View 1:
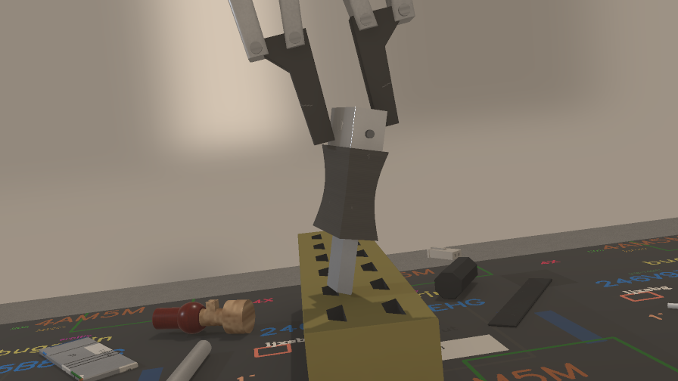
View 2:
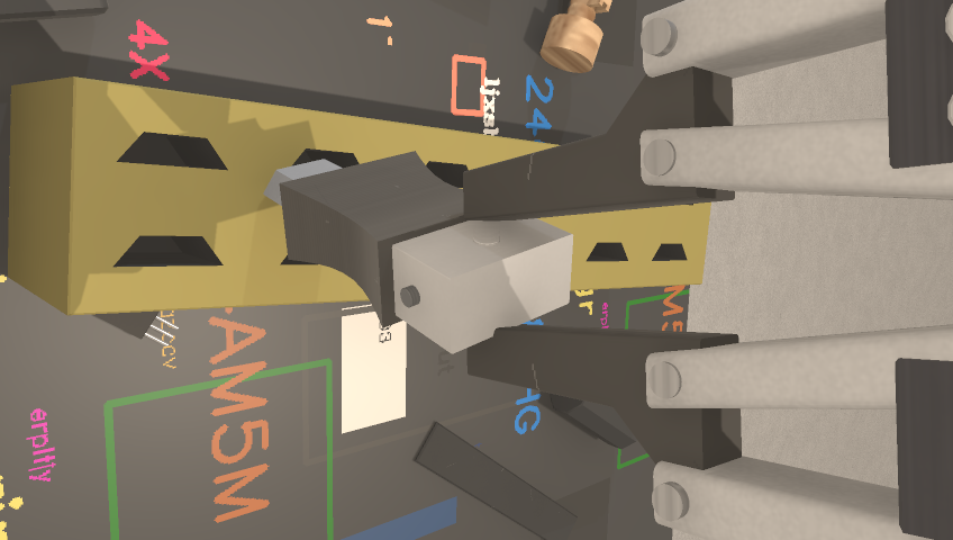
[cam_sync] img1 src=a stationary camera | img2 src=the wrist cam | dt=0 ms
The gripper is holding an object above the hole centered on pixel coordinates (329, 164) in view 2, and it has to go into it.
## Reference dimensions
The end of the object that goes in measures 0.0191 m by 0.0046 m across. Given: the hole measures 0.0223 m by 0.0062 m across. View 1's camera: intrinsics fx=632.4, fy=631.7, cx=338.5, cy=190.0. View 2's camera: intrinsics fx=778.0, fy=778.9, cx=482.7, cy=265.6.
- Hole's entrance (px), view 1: (329, 290)
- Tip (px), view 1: (337, 288)
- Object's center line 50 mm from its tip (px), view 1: (352, 163)
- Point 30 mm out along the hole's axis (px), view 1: (322, 217)
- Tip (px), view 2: (300, 173)
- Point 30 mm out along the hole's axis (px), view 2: (407, 170)
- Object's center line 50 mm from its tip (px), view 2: (435, 248)
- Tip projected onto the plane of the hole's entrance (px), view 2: (295, 173)
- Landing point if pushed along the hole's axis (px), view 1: (337, 294)
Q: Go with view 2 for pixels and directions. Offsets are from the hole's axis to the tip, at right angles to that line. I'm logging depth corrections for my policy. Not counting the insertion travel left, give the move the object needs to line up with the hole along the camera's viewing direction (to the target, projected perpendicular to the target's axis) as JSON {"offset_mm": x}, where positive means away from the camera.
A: {"offset_mm": 8}
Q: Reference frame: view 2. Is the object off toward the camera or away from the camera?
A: toward the camera
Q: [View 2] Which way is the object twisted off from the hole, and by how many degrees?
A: Counterclockwise, 17°
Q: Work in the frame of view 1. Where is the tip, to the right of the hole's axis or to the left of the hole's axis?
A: Right
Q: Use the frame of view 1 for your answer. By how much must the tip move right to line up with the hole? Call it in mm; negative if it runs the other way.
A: -3
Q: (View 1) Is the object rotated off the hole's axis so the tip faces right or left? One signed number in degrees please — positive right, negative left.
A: -12
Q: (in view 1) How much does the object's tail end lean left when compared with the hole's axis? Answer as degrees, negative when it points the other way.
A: -12
